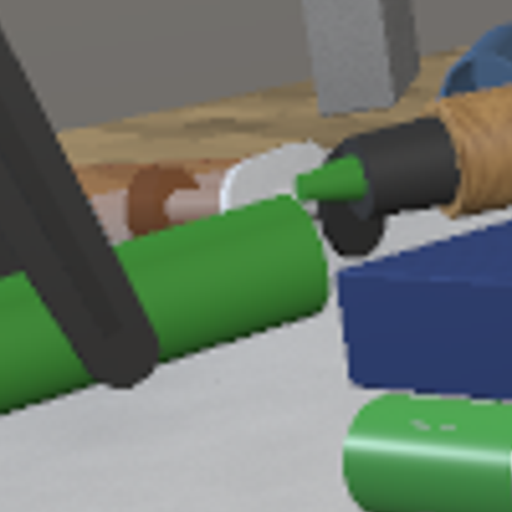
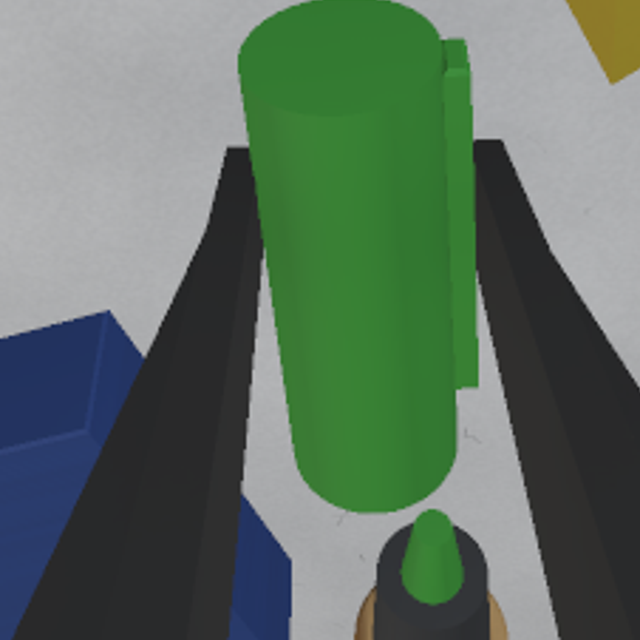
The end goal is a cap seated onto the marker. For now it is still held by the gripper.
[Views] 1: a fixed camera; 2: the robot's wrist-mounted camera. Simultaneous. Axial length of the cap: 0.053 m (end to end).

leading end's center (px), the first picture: [301, 254]
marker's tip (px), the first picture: [299, 189]
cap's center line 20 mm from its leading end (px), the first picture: [176, 292]
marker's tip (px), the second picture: [433, 527]
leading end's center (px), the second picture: [375, 441]
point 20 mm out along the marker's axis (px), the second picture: [435, 415]
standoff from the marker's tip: 3.2 mm
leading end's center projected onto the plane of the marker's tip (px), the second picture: [376, 458]
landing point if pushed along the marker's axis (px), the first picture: [321, 249]
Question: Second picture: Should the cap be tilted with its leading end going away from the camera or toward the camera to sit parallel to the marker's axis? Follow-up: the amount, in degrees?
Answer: 4 degrees away
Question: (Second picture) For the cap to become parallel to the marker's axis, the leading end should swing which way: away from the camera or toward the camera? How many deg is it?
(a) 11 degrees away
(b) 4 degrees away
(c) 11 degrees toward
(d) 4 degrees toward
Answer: b
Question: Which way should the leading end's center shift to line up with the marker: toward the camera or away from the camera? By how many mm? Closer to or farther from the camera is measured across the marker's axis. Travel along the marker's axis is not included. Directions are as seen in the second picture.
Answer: 8.1 mm toward
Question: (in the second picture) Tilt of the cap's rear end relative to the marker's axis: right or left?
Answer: left
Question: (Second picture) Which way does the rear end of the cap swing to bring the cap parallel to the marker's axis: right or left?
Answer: right
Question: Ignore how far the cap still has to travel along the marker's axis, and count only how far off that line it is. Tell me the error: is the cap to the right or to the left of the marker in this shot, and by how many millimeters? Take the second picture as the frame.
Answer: To the left, 6.2 millimeters
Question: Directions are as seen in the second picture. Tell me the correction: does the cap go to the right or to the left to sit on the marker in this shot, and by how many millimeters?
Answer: To the right, 6.2 millimeters
